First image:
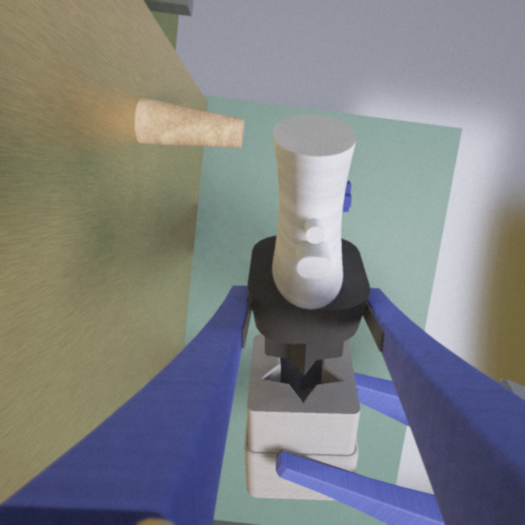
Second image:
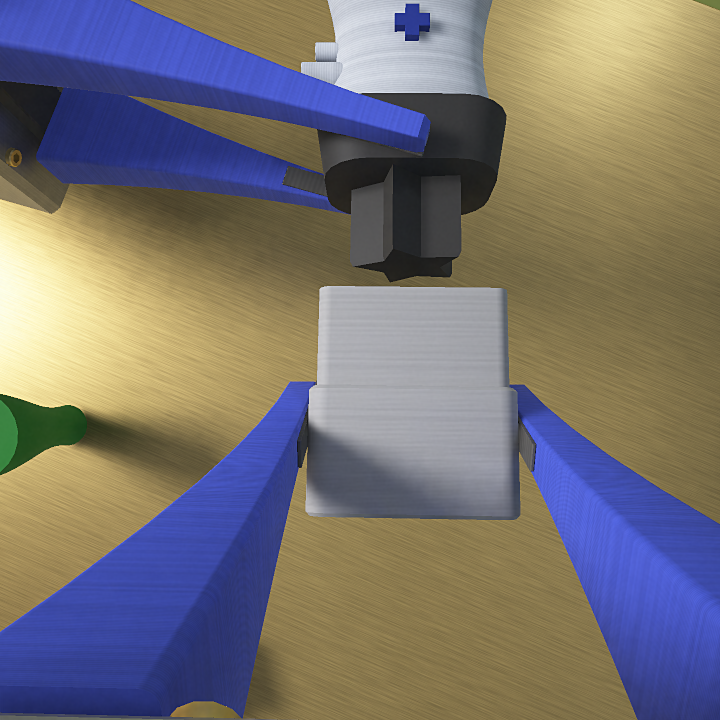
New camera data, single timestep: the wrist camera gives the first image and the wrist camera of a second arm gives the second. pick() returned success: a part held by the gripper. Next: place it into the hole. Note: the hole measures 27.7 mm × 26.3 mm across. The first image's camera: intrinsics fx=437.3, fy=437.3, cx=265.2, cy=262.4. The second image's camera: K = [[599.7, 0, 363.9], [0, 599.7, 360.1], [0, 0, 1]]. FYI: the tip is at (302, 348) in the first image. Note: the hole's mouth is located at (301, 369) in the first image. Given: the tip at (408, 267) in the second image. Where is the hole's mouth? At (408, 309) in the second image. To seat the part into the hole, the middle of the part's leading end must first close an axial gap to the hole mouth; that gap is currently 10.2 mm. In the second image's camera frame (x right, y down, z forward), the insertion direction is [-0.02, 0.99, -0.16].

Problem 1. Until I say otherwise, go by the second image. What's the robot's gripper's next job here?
It's lined up and straight, so slide it straight in.
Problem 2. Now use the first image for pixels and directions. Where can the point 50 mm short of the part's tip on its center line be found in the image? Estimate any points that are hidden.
(309, 216)
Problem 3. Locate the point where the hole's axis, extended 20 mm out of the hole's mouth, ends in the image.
(304, 326)
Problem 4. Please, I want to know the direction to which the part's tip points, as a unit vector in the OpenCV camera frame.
[0.01, 0.86, 0.51]
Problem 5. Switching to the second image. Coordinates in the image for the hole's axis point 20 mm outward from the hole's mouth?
(408, 227)
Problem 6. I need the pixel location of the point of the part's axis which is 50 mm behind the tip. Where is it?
(409, 73)
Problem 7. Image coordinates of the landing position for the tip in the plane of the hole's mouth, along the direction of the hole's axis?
(408, 309)
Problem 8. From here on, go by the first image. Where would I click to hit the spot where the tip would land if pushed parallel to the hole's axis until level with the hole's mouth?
(301, 369)
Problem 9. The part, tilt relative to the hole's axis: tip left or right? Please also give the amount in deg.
0 deg
